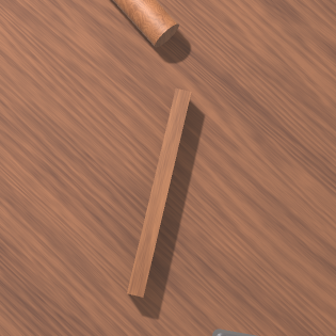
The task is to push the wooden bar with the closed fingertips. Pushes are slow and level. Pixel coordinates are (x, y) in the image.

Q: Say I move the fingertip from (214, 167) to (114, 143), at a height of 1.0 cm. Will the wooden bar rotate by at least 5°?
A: Yes.
